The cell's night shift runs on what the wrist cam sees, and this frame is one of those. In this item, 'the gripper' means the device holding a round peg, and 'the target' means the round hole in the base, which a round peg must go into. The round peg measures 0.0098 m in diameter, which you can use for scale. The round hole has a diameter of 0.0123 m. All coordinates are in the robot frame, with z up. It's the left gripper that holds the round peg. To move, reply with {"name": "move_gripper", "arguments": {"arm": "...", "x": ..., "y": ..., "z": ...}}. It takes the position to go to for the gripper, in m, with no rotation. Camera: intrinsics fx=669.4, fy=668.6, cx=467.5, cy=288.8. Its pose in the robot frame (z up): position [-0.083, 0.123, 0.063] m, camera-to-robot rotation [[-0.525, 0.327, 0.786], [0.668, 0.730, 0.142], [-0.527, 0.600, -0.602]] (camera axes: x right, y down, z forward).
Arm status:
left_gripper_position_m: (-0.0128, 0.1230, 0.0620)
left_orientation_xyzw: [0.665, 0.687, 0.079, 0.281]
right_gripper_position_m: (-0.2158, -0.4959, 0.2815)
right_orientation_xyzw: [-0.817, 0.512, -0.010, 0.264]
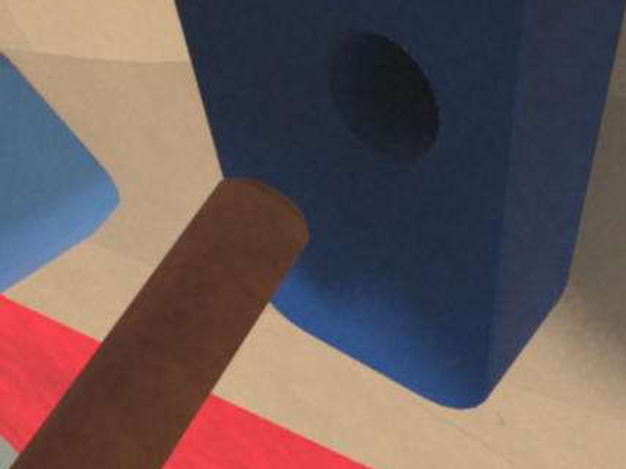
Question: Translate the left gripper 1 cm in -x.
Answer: {"name": "move_gripper", "arguments": {"arm": "left", "x": -0.0228, "y": 0.1230, "z": 0.0620}}

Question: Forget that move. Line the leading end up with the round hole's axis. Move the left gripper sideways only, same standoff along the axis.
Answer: {"name": "move_gripper", "arguments": {"arm": "left", "x": -0.0259, "y": 0.1238, "z": 0.0620}}
